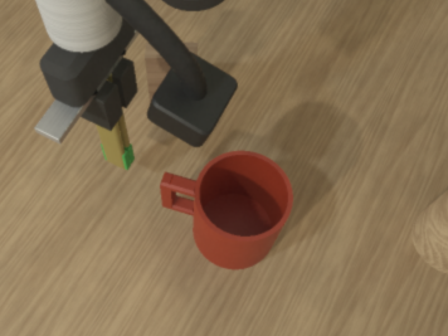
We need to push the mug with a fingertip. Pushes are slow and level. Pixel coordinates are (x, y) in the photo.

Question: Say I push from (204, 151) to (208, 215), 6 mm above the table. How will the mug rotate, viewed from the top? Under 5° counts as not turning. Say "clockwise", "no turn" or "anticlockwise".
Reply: anticlockwise
